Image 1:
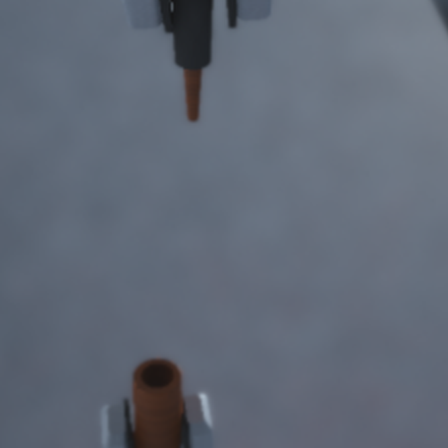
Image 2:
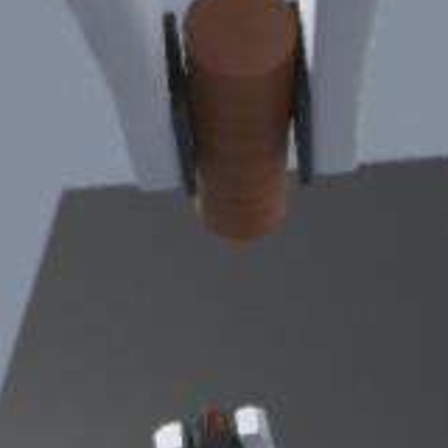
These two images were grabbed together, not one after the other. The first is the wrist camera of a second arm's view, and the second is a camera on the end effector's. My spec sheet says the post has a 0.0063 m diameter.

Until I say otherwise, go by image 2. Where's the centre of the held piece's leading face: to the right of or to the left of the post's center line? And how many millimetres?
7 mm right

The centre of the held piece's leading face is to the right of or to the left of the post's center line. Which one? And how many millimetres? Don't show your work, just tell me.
7 mm right
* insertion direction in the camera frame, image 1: [0.03, -0.79, -0.61]
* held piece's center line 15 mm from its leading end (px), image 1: (157, 422)
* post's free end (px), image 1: (193, 119)
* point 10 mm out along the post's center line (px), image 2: (206, 384)

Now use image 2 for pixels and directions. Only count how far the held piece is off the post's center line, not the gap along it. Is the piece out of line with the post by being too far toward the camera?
No

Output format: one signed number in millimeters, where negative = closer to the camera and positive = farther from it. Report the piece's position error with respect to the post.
2
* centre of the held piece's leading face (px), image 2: (240, 202)

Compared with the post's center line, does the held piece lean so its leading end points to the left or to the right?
left

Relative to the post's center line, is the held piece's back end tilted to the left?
no
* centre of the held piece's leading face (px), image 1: (157, 375)
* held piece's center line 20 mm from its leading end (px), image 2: (240, 98)
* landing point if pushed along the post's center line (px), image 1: (146, 114)
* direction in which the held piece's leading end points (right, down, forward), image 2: [-0.05, 0.26, 0.96]
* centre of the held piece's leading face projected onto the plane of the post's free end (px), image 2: (252, 389)
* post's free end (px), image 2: (210, 405)

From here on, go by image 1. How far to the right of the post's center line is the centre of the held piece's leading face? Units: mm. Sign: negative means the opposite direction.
-7

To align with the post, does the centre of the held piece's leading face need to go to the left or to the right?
right

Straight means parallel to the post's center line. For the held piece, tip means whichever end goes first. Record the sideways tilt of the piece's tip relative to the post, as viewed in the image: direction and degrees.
Right, 2°
